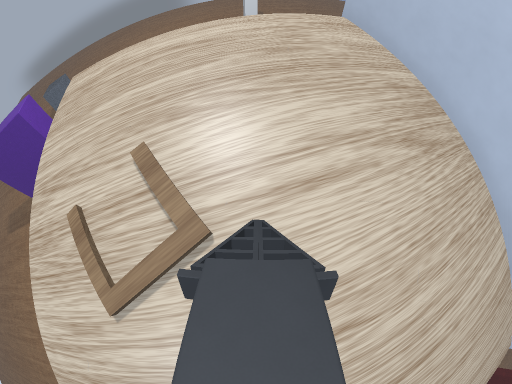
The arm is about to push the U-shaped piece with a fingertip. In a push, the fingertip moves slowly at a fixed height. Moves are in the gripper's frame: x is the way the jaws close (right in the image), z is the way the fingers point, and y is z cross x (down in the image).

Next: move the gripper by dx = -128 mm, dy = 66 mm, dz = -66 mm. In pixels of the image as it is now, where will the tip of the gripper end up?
[116, 314]

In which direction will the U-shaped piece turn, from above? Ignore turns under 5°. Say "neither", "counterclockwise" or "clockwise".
neither
